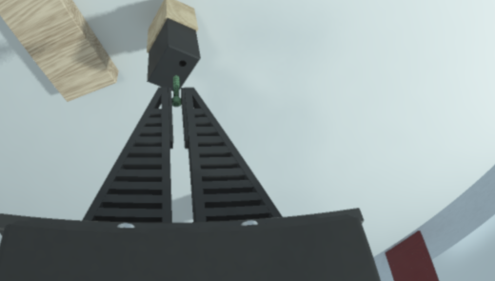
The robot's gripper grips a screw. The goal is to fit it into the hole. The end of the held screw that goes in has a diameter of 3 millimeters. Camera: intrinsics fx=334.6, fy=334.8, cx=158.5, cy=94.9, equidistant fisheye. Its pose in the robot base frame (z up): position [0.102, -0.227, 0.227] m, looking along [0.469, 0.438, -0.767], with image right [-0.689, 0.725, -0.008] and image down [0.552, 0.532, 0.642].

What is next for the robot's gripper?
Move the screw 4.0 mm to the right and 8.4 mm away from the viewer. Then guide it straight in.

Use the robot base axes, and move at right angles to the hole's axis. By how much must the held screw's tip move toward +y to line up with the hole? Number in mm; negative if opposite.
9.0

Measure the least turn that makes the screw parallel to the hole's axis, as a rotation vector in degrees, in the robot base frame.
[-1, -1, 0]

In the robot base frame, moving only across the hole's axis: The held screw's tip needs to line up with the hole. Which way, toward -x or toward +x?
+x

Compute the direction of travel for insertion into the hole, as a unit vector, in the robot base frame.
[0.00, 0.00, -1.00]

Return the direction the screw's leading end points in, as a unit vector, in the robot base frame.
[-0.03, 0.02, -1.00]

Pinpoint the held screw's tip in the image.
[176, 77]

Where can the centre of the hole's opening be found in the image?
[182, 63]

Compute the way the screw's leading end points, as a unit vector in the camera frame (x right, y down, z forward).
[0.04, -0.65, 0.76]

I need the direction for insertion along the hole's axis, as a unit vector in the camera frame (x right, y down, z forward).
[0.01, -0.64, 0.77]

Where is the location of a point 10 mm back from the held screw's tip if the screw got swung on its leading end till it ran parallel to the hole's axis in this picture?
[176, 90]

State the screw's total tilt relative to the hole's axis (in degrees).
2
